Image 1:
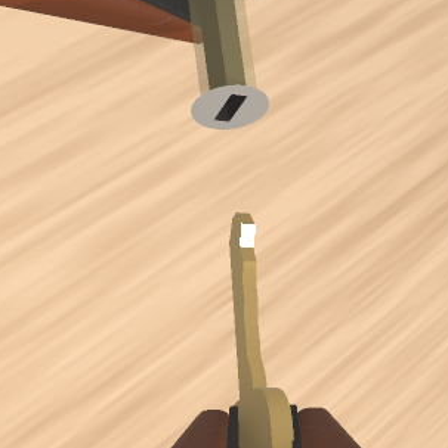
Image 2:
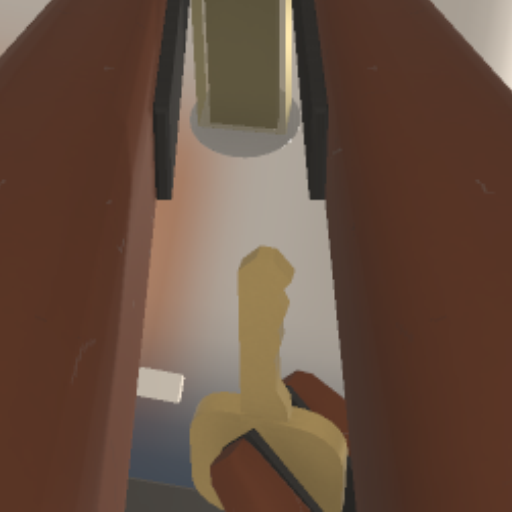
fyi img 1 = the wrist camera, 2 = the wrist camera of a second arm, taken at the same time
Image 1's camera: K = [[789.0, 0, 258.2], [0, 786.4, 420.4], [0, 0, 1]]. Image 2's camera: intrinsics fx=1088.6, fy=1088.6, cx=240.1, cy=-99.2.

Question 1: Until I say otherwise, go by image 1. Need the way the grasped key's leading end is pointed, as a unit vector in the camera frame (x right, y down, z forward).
[-0.07, -0.98, 0.19]
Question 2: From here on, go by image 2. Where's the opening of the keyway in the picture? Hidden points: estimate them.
(245, 117)
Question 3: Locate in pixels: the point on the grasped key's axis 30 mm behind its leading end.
(267, 413)
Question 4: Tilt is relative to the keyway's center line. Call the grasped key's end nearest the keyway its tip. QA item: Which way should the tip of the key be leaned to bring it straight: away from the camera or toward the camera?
The tip should be leaned 4° toward the camera.
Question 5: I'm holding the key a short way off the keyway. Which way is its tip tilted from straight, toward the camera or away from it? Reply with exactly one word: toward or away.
away
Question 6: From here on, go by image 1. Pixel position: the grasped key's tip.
(240, 215)
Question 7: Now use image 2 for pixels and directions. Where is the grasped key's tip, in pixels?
(266, 253)
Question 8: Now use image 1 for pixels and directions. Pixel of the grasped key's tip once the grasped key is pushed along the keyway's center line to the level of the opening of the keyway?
(224, 97)
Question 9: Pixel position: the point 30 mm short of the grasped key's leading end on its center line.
(253, 400)
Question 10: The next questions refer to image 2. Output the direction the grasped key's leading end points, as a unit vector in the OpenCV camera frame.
[-0.01, -0.89, -0.46]
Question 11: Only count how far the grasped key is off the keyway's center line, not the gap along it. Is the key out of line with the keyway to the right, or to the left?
right
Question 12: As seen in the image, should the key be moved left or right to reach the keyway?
Left
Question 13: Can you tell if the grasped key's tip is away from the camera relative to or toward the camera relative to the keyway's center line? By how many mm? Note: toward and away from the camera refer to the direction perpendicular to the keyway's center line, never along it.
toward, 2.5 mm
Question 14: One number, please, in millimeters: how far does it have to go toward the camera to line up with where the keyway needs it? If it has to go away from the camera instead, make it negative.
-2.5 mm
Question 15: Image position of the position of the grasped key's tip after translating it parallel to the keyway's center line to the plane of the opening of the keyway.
(265, 131)
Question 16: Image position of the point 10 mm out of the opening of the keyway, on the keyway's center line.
(247, 178)
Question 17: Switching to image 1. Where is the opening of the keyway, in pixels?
(230, 108)
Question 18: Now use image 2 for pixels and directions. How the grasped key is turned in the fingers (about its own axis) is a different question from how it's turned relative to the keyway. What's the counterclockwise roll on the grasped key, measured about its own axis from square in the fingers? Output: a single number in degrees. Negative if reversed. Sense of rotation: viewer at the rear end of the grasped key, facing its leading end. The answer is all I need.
-19
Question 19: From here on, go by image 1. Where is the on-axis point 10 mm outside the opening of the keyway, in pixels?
(237, 163)
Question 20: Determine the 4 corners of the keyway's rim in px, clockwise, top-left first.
(231, 93), (247, 96), (229, 121), (213, 119)
